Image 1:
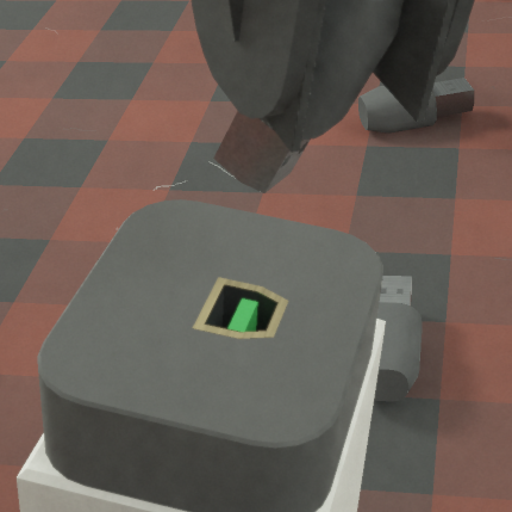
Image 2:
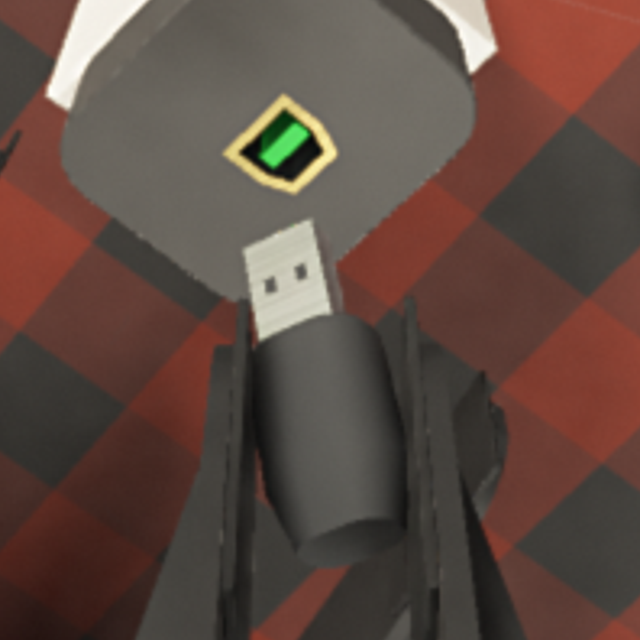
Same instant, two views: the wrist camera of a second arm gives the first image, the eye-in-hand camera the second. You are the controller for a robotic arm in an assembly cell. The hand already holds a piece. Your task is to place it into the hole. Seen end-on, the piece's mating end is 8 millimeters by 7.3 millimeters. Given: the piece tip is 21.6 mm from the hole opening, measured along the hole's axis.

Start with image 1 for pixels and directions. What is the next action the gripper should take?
Tilt the piece's back end 19° left and 13° away from the camera, pivoting on its tip. Roll it 19° counterclockwise, as seen from its back end. Move the piece 1.7 mm toward the camera. Then slide it straight in.
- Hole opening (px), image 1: (243, 310)
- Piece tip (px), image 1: (254, 165)
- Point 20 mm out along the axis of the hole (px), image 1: (250, 183)
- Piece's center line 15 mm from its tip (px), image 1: (302, 79)
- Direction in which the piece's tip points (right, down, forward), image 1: [-0.39, 0.60, 0.70]
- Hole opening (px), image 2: (284, 149)
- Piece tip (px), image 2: (292, 247)
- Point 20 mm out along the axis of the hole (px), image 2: (282, 248)
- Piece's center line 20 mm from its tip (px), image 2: (327, 423)
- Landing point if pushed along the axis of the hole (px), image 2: (294, 139)
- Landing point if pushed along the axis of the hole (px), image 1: (246, 302)
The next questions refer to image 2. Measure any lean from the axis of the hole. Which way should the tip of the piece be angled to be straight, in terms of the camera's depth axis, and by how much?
Away from the camera, 20°
